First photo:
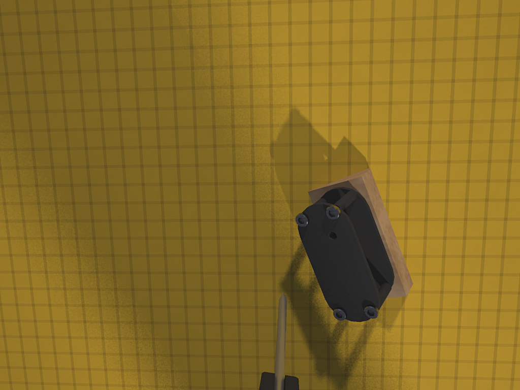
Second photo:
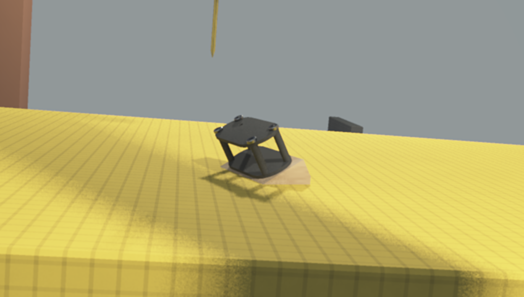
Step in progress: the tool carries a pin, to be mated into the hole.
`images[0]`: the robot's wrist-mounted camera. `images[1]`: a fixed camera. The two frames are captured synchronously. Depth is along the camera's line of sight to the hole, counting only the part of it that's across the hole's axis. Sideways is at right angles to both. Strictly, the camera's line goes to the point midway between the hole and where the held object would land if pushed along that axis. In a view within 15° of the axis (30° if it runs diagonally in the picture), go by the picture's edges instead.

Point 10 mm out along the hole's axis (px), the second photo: (234, 111)
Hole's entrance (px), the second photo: (239, 125)
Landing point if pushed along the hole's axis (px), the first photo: (334, 239)
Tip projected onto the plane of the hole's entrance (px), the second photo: (241, 125)
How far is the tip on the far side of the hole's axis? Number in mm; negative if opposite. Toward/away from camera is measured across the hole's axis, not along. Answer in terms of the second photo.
-1.8
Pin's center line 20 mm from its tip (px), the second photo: (214, 26)
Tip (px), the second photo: (212, 57)
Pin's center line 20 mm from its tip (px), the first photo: (281, 328)
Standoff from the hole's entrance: 49.4 mm
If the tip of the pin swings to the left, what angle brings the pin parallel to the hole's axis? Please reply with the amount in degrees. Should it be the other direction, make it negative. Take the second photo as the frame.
-27
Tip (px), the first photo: (283, 293)
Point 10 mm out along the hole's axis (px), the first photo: (323, 244)
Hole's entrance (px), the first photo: (332, 235)
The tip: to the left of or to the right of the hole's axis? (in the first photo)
Right
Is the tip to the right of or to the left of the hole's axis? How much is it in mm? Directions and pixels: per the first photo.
2.0 mm right
